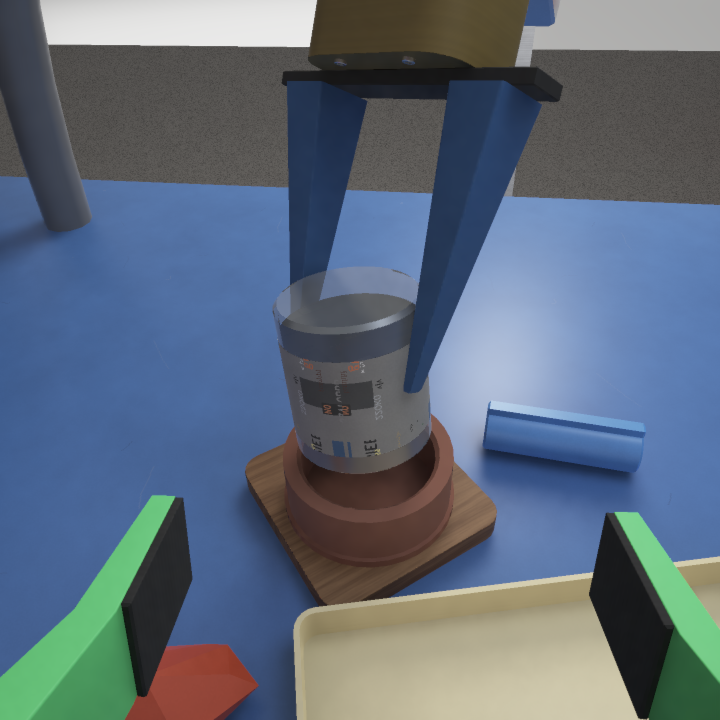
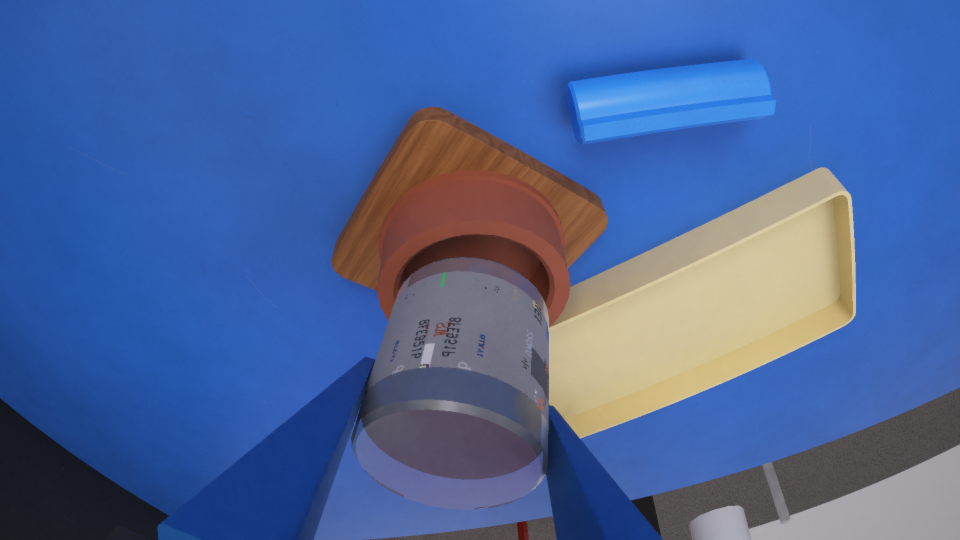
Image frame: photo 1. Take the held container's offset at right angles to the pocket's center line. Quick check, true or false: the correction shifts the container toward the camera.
True

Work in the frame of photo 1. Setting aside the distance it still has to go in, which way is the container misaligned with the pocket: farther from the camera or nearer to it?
Farther

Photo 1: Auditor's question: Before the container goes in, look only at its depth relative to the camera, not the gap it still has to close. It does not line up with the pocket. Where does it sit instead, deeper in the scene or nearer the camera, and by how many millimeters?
Deeper in the scene, 1.1 mm

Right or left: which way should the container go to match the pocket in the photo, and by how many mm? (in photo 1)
Right, 1.4 mm

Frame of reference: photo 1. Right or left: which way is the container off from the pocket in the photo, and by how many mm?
Left, 1.4 mm

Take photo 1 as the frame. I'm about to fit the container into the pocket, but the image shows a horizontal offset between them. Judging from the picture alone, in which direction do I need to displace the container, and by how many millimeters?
Right, 1.4 mm.

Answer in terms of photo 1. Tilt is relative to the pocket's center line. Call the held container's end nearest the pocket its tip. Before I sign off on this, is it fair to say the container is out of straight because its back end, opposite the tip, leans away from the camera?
Yes

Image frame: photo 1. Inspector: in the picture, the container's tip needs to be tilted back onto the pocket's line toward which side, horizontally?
Left
